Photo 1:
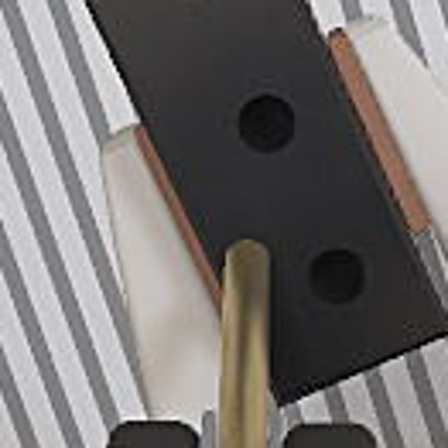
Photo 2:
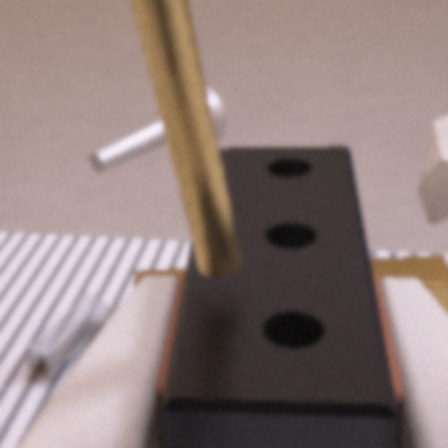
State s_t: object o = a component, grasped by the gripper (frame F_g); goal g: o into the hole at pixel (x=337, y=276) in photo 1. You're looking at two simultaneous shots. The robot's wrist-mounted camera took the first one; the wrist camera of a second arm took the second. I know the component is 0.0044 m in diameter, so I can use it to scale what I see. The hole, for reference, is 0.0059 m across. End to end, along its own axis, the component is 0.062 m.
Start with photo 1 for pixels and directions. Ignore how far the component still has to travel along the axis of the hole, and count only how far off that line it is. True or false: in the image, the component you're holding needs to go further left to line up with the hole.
False

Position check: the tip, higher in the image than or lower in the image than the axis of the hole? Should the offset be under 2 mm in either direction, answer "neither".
higher

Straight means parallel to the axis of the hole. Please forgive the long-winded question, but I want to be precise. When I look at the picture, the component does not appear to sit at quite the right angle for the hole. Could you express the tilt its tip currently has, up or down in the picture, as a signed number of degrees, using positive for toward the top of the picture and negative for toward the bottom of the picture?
+15.5°

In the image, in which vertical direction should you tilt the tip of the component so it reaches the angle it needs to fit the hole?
Down
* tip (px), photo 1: (247, 259)
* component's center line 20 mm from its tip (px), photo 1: (244, 365)
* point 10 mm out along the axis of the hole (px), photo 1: (341, 301)
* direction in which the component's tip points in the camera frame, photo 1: [0.03, -0.49, 0.87]
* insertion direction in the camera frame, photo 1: [0.03, -0.24, 0.97]
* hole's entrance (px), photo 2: (293, 329)
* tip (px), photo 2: (219, 261)
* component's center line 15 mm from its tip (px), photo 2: (192, 145)
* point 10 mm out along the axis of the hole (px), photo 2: (294, 239)
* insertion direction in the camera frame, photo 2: [0.07, 0.86, 0.50]
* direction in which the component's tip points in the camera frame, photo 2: [0.20, 0.71, 0.68]
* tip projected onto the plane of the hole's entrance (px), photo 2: (221, 290)
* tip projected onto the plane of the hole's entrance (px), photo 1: (247, 251)
